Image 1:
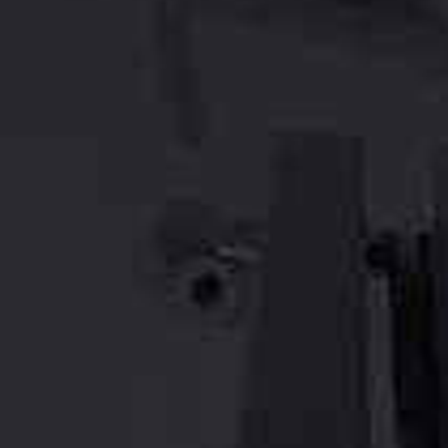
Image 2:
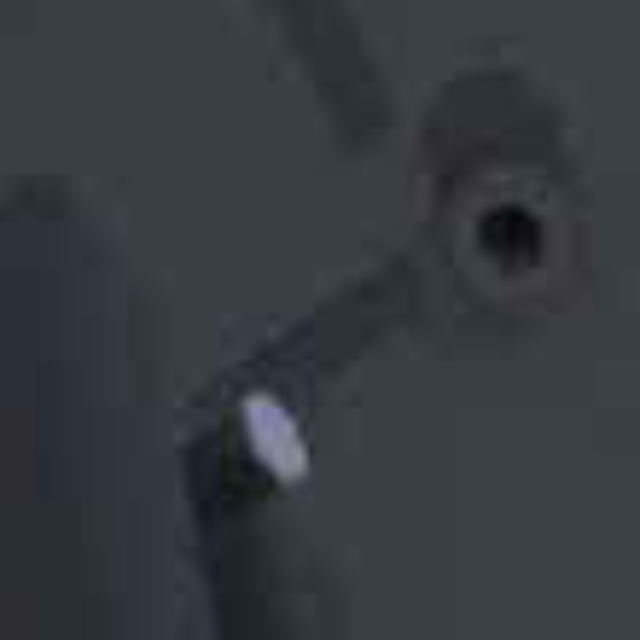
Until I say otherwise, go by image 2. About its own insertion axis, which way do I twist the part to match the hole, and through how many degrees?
Clockwise, through 12 degrees.
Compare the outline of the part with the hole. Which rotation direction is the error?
Counterclockwise
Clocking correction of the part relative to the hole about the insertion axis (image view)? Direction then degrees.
CW 12 deg
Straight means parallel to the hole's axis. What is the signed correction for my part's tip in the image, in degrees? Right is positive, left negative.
-20°
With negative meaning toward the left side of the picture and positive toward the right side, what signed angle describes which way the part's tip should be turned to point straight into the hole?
-20°
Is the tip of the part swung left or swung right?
It's swung right.
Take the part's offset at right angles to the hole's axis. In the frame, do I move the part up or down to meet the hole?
up
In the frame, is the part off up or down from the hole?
down
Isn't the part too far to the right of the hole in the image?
No
